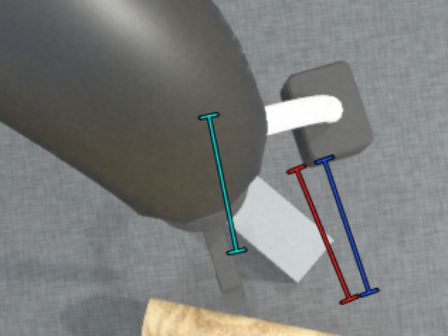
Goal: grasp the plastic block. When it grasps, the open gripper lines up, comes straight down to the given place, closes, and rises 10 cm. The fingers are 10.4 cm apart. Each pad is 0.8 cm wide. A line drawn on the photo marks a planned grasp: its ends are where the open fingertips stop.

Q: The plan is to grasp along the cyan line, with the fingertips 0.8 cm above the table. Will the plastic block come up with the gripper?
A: No.
